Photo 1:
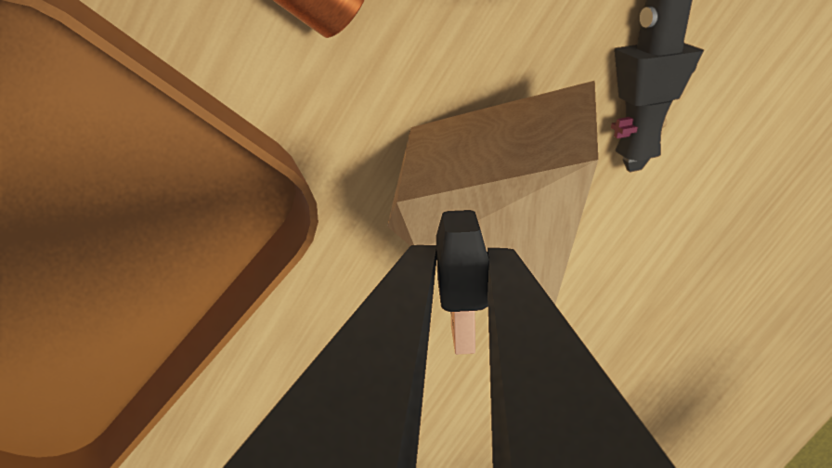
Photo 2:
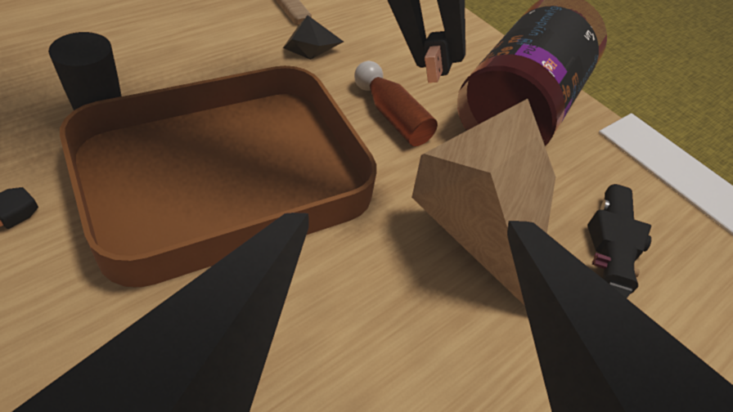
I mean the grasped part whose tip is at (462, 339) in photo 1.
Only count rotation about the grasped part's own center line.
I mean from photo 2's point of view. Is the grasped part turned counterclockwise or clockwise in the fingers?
clockwise
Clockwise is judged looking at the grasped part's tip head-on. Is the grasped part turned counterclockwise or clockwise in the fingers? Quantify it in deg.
clockwise, 6°
